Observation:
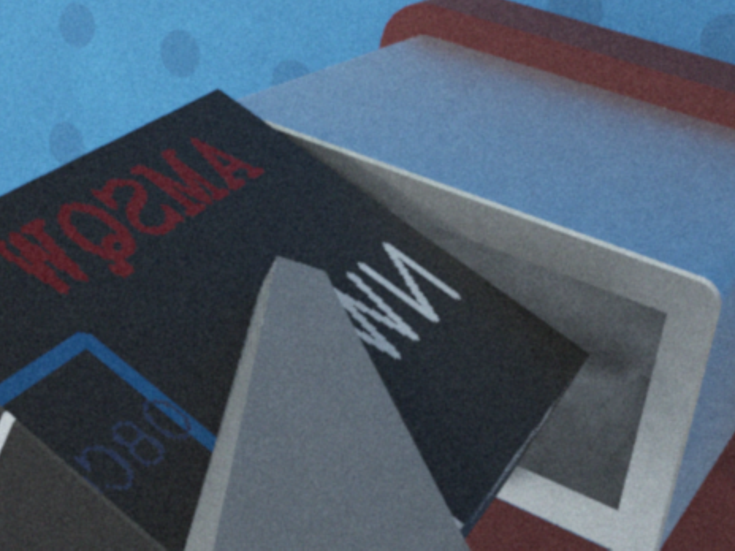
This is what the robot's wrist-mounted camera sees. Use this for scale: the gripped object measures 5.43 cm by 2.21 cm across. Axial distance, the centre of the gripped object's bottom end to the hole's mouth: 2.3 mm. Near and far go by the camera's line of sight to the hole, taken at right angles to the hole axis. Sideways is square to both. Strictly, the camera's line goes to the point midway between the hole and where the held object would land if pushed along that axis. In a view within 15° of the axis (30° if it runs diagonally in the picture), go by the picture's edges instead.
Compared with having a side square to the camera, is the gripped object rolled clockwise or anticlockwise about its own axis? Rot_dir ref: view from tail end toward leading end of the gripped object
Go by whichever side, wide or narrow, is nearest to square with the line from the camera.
anticlockwise
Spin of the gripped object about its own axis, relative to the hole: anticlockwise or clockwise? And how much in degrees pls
17.7° clockwise
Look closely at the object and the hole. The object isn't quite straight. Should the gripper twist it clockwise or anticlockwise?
anticlockwise
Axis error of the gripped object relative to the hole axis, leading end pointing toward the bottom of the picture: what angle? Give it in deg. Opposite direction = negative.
-4.1
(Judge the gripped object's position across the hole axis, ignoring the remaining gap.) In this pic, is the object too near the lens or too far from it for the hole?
Too far
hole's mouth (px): (415, 320)
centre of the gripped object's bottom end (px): (357, 282)
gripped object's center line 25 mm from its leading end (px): (254, 368)
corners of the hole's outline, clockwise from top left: (235, 151), (667, 313), (618, 511), (206, 326)
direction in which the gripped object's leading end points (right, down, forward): [0.49, -0.20, 0.85]
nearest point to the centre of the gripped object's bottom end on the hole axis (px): (407, 326)
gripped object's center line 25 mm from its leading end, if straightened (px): (250, 350)
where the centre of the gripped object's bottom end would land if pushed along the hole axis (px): (366, 277)
